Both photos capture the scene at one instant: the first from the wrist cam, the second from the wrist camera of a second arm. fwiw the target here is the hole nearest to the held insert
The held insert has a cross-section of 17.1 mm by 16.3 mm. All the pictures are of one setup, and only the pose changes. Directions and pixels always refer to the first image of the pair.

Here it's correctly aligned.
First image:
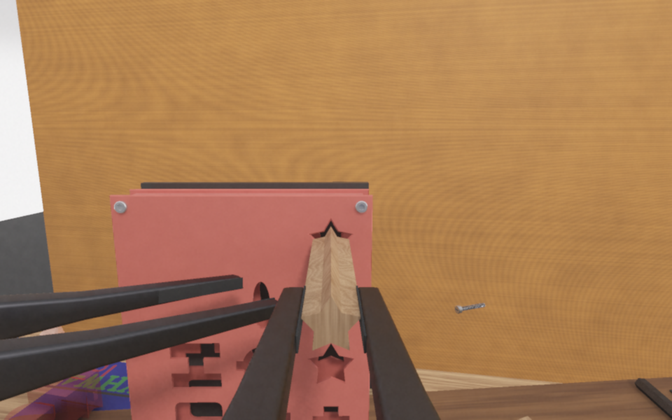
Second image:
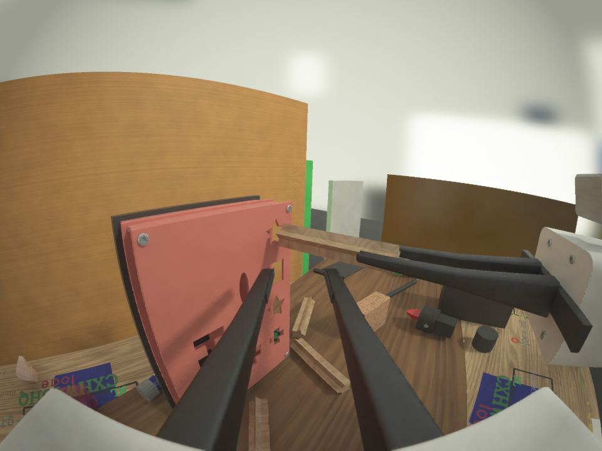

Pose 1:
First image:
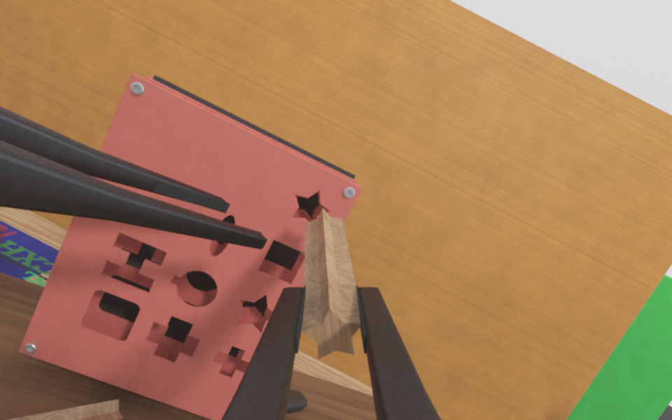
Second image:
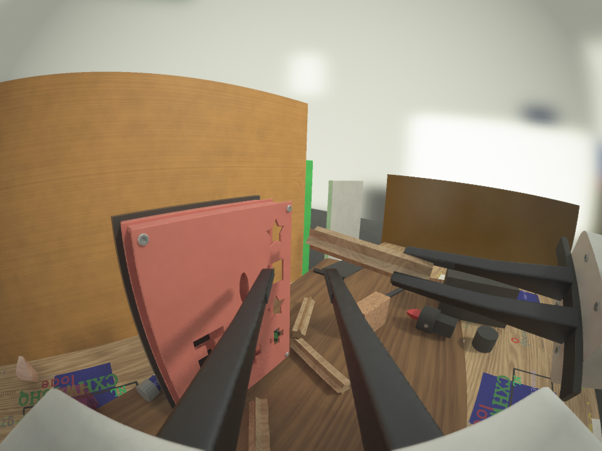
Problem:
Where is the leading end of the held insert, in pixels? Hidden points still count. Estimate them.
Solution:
(324, 225)

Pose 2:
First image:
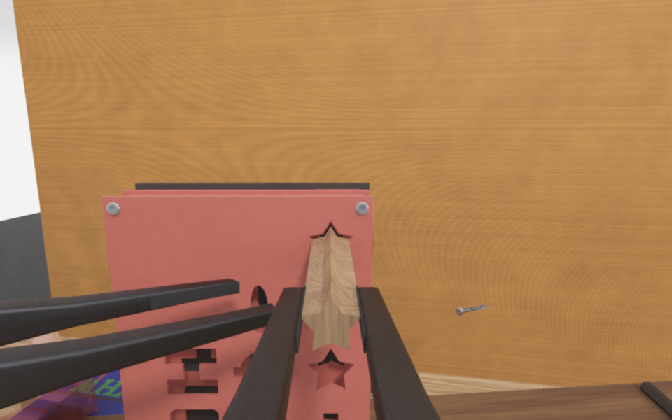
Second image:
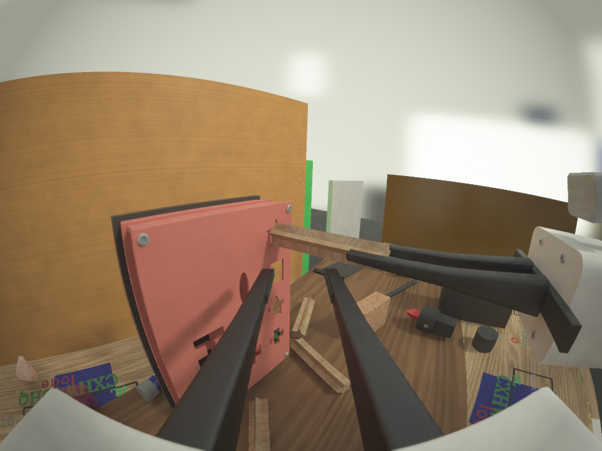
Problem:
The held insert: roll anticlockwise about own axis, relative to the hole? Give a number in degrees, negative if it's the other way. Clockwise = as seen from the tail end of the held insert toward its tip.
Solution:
0
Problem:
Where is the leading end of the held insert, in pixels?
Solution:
(330, 244)

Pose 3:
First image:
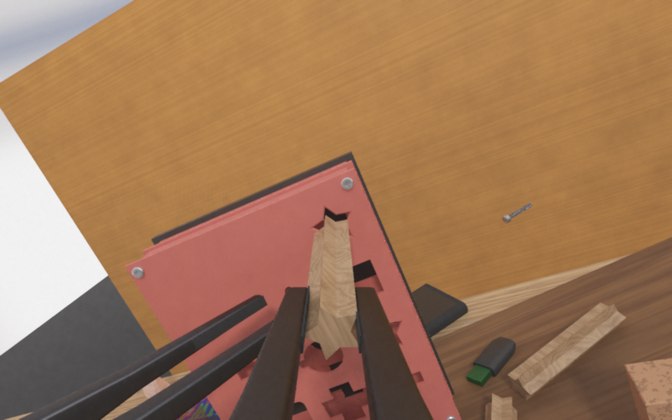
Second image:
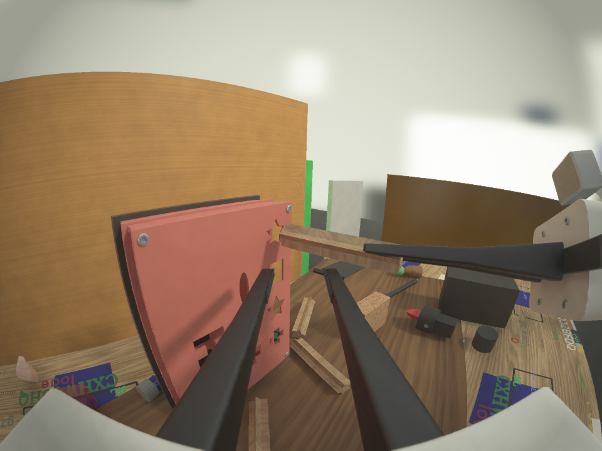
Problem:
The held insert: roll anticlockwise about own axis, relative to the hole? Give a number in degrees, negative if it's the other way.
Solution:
0
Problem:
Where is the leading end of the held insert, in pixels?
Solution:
(333, 231)

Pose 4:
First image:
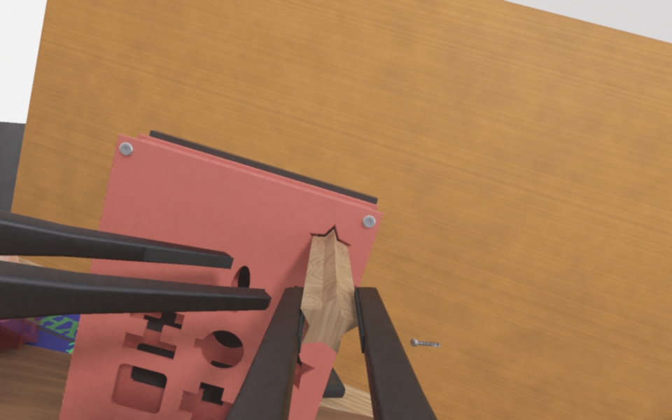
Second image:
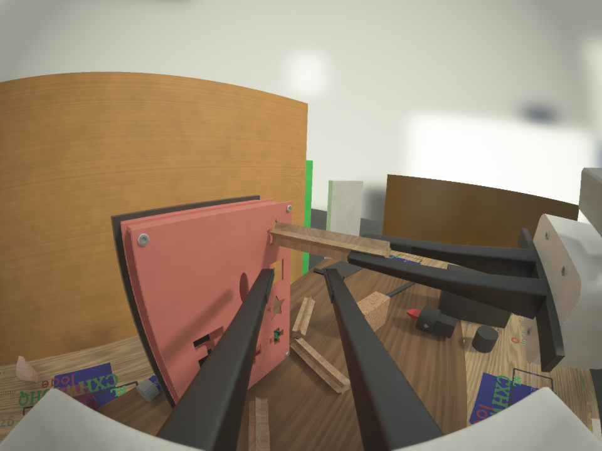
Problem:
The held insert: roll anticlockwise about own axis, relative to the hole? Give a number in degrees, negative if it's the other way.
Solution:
0
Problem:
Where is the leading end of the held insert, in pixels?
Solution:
(328, 246)
